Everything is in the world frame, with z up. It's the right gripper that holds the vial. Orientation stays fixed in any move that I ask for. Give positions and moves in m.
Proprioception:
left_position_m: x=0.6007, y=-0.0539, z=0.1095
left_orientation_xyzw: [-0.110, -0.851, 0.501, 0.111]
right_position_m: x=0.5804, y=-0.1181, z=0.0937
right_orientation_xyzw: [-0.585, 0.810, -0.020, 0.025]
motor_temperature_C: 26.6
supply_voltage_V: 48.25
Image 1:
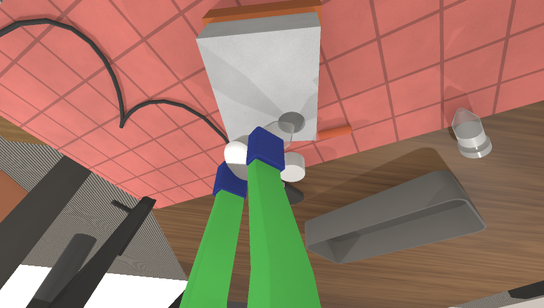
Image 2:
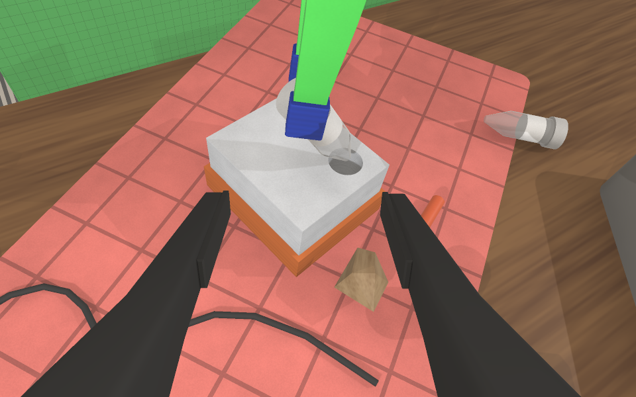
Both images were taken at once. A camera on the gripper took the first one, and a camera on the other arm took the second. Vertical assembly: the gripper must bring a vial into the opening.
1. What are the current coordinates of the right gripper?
x=0.5804, y=-0.1181, z=0.0937

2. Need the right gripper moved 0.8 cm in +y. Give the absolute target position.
x=0.5804, y=-0.1101, z=0.0937

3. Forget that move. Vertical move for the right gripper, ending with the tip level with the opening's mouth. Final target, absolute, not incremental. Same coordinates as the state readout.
x=0.5804, y=-0.1181, z=0.0899
